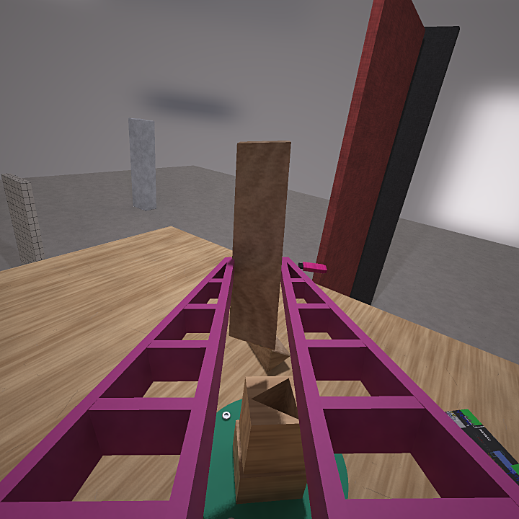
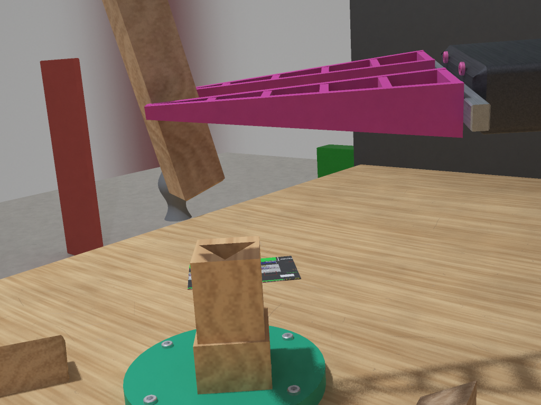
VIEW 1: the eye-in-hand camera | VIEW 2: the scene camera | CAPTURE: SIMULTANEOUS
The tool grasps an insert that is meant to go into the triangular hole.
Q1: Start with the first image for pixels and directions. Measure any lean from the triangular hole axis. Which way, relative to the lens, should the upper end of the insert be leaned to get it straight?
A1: Toward the lens
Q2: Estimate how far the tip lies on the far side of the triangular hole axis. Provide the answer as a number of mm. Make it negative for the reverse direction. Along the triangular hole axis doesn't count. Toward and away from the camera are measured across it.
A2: 7.0
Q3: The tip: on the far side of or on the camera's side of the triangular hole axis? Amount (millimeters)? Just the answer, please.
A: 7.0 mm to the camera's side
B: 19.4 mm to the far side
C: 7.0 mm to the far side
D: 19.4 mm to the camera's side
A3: C
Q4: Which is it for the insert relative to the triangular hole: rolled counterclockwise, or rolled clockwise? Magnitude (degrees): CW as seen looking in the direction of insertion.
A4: Clockwise, 7°
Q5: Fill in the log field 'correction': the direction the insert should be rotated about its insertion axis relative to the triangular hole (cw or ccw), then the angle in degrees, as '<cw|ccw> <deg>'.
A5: ccw 7
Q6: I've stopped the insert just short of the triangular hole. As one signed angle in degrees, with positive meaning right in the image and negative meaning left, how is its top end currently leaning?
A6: -5°
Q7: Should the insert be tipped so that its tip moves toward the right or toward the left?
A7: Its tip should move toward the left.
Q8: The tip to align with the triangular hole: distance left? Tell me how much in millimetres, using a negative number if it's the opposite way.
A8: -17.6
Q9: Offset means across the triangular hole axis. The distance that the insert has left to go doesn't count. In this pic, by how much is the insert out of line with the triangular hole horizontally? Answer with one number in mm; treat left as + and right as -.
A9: +17.6 mm
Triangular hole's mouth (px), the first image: (280, 398)
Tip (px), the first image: (258, 338)
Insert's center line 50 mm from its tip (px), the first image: (264, 247)
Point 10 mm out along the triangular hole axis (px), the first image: (282, 385)
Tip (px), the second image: (193, 191)
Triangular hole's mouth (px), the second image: (226, 248)
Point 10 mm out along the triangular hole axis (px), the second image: (225, 229)
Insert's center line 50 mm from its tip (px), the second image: (157, 84)
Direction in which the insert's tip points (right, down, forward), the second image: [0.28, 0.93, 0.25]
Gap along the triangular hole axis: 32.6 mm
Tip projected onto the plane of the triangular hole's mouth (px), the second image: (199, 260)
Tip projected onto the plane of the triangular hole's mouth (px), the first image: (251, 382)
